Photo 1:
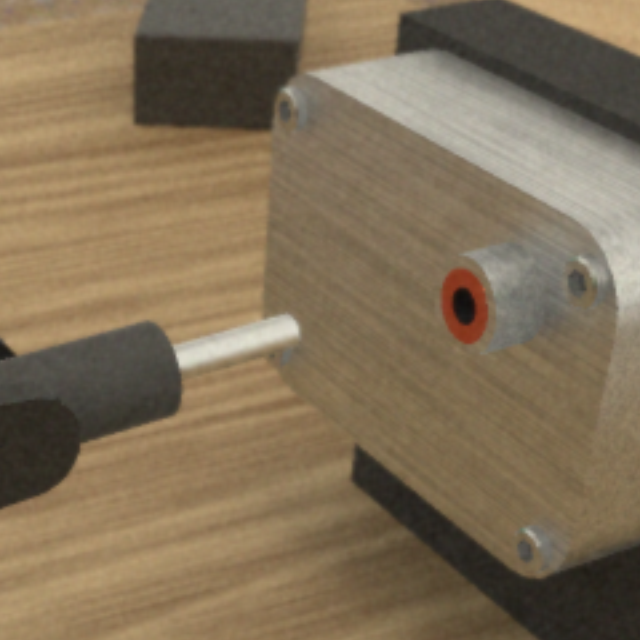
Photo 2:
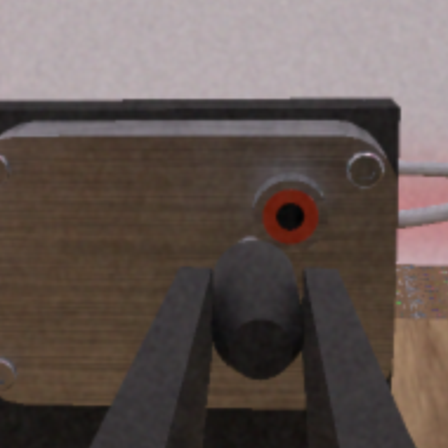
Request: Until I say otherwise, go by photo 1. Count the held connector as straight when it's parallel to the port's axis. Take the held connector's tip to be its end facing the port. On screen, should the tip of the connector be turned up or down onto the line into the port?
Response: down
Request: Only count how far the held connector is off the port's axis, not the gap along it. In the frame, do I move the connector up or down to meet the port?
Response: down
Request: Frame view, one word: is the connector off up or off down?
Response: up
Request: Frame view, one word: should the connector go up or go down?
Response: down
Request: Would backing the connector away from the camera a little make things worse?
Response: Yes
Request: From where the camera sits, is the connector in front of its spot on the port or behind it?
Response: behind
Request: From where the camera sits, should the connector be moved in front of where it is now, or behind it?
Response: in front
